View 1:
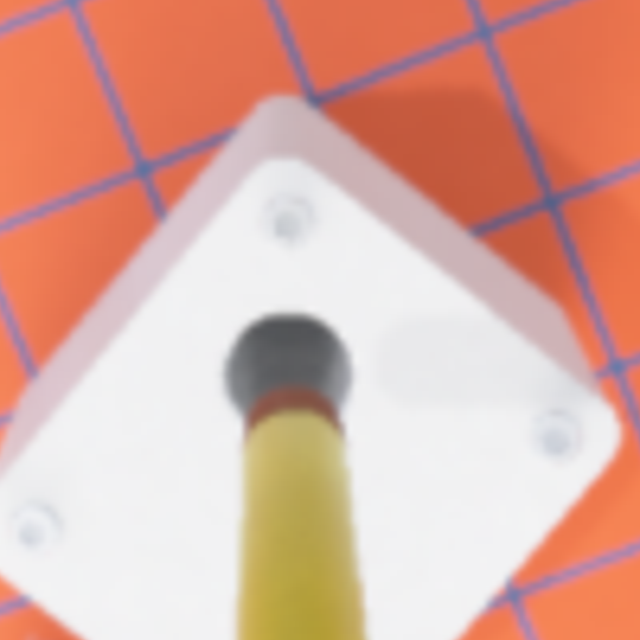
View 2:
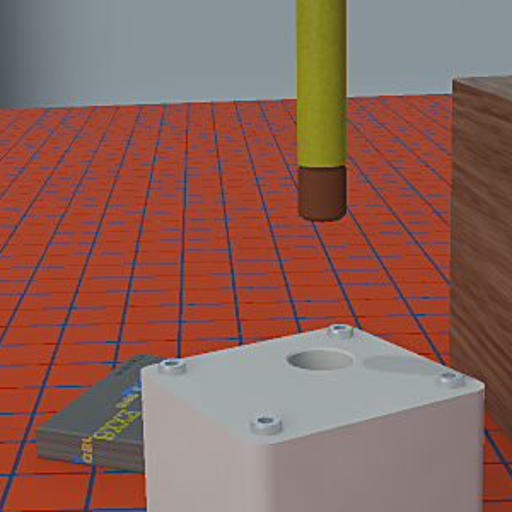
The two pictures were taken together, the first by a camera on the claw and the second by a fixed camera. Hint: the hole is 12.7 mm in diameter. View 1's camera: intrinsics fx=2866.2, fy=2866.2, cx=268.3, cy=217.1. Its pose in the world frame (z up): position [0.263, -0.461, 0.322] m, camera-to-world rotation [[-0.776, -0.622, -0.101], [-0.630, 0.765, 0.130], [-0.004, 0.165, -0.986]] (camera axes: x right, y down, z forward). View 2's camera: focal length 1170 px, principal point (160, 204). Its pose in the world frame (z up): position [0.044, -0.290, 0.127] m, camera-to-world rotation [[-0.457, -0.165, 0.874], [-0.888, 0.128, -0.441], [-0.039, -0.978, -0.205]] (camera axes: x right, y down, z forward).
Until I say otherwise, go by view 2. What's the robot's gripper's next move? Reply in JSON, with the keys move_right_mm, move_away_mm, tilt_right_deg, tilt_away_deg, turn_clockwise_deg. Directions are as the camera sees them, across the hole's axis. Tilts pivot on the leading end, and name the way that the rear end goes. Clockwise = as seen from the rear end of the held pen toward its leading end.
{"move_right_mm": -0.6, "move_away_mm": -0.7, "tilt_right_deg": 0, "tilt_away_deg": 0, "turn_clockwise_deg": 0}
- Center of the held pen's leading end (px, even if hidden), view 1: (294, 434)
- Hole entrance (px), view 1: (289, 374)
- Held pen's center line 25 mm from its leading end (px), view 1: (296, 509)
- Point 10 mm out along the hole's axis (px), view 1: (289, 398)
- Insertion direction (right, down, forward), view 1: [0.00, -0.16, 0.99]
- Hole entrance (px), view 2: (320, 358)
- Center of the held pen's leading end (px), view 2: (322, 218)
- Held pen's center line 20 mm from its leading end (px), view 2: (321, 114)
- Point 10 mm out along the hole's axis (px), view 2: (320, 309)
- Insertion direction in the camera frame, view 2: [0.04, 0.98, 0.21]
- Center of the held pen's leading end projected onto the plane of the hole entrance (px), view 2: (323, 357)
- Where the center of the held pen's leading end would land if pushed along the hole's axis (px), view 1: (292, 365)
